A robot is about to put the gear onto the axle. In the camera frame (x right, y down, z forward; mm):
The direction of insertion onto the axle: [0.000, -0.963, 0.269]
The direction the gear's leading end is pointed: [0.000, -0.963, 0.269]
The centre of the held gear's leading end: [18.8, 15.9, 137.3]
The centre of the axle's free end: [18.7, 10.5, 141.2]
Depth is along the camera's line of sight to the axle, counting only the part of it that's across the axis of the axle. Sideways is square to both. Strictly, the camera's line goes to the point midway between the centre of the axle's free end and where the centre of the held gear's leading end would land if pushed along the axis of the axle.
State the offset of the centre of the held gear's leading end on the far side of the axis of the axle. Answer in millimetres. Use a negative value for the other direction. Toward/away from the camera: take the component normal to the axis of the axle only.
-2.2
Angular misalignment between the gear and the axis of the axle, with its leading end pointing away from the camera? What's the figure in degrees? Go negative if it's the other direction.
0
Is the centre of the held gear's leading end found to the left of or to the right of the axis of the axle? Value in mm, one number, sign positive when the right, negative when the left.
0.4
